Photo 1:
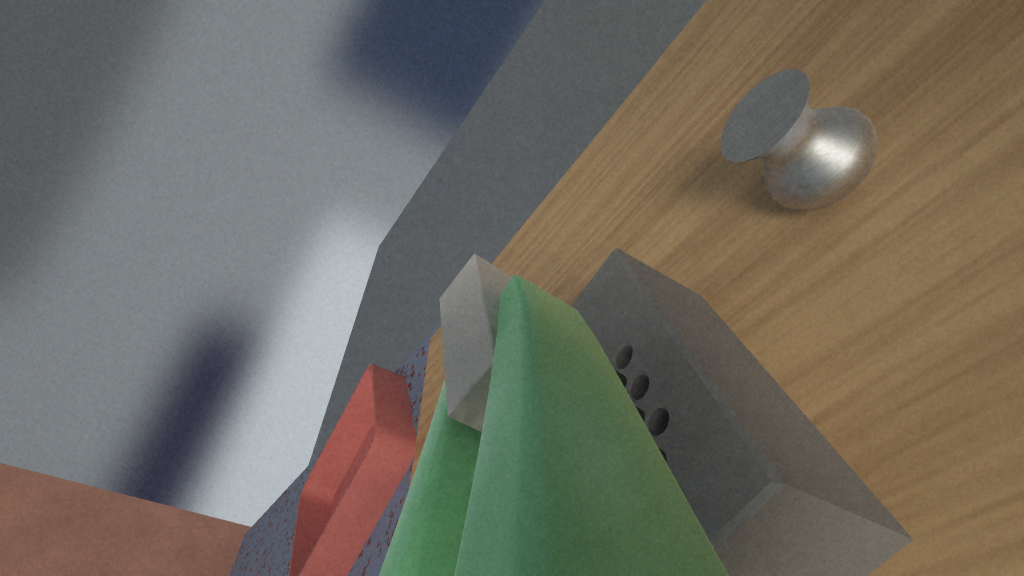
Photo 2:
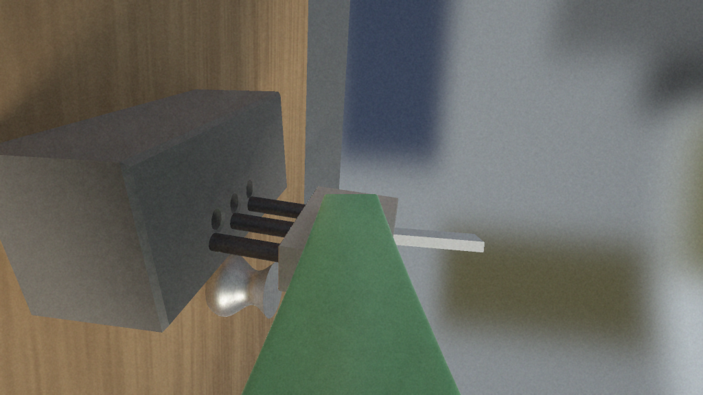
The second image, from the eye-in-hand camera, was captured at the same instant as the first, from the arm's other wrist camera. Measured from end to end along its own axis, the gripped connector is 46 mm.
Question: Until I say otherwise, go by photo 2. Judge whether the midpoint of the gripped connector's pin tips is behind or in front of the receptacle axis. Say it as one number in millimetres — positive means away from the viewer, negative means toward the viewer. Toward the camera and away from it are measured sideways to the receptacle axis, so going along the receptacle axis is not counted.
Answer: -12
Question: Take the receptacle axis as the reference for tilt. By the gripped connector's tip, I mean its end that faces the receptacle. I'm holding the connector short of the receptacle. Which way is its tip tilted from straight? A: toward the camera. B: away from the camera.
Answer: A
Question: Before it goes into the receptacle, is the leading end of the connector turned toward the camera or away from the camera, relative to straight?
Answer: toward
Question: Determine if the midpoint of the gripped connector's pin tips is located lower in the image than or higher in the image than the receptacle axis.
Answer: lower
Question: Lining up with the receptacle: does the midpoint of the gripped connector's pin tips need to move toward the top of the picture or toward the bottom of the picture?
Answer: up
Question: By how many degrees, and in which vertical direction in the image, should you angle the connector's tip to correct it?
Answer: 4° down
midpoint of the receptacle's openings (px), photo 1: [637, 386]
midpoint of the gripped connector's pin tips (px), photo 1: [636, 419]
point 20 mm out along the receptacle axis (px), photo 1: [571, 355]
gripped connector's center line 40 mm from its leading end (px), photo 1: [487, 337]
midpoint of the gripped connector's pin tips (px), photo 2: [233, 220]
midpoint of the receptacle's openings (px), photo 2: [236, 203]
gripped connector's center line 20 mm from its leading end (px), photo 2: [300, 231]
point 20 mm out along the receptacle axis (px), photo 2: [295, 207]
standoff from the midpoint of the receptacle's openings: 6 mm
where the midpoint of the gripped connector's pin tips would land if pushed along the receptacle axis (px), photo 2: [215, 219]
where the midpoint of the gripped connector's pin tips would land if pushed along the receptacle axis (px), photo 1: [656, 427]
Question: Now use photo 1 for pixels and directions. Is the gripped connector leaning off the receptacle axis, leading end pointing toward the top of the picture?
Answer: no
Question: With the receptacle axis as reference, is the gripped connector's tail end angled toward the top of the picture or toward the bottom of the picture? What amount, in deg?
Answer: up, 4°
